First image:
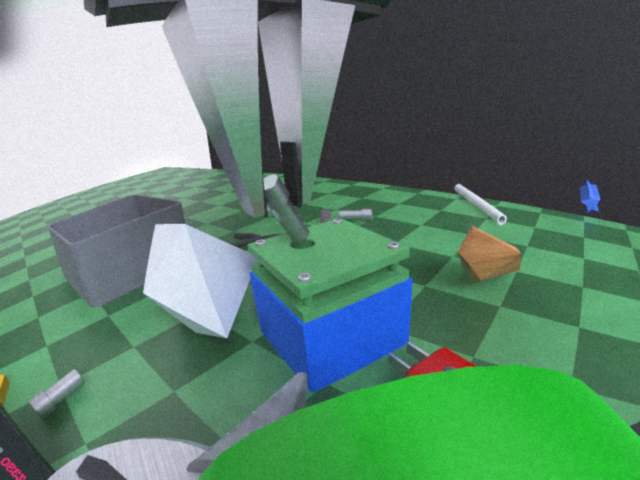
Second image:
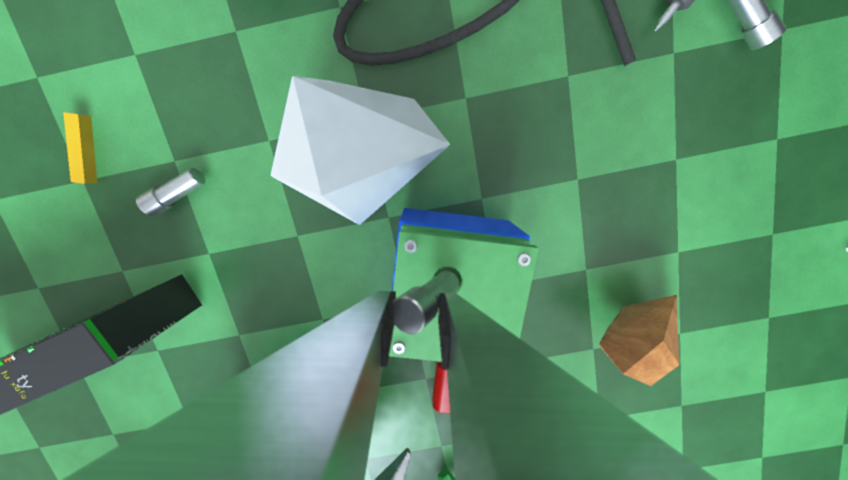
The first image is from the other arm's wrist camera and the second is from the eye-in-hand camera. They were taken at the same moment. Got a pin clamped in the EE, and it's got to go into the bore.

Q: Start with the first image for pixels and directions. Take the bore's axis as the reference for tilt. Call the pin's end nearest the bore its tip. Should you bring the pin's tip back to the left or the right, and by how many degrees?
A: The left, 23°
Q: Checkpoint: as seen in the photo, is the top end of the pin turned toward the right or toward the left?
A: left
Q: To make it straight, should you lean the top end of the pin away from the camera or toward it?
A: away
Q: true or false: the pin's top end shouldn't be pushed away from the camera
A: false
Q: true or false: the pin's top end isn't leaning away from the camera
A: true
